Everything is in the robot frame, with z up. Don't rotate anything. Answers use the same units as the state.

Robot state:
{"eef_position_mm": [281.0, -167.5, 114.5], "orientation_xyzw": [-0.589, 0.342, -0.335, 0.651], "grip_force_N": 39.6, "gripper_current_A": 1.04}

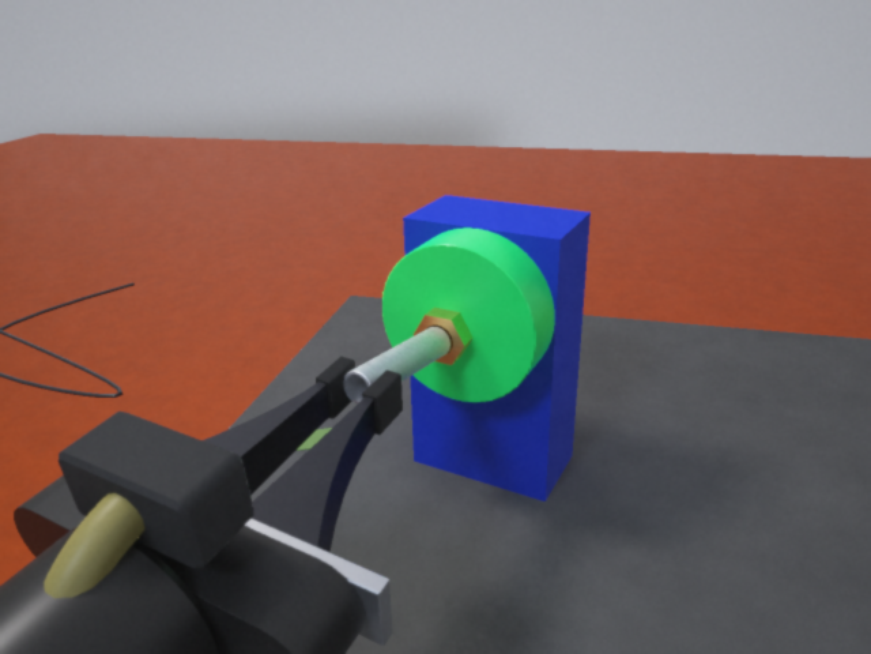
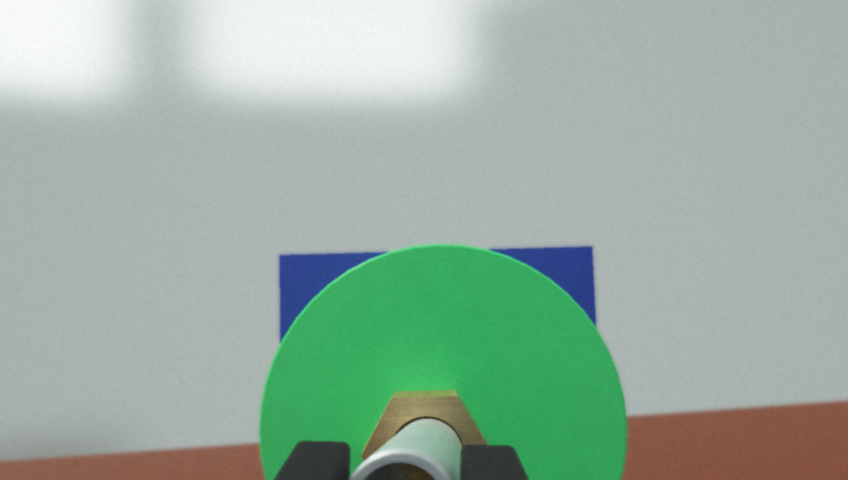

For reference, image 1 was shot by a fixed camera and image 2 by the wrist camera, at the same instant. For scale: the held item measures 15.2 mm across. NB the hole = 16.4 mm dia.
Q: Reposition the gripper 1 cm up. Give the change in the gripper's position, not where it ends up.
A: [0.0, 0.0, 10.0]
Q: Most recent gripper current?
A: 1.04 A
